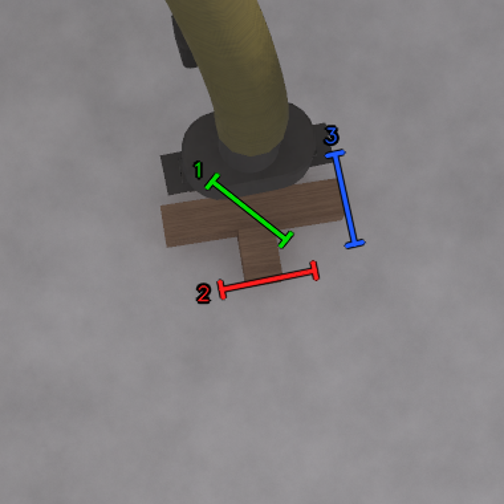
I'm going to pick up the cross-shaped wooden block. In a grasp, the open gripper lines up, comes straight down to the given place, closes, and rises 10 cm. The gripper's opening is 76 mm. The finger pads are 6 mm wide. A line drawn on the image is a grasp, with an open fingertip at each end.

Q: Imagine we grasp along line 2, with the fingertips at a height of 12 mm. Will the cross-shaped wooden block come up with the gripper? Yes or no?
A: Yes
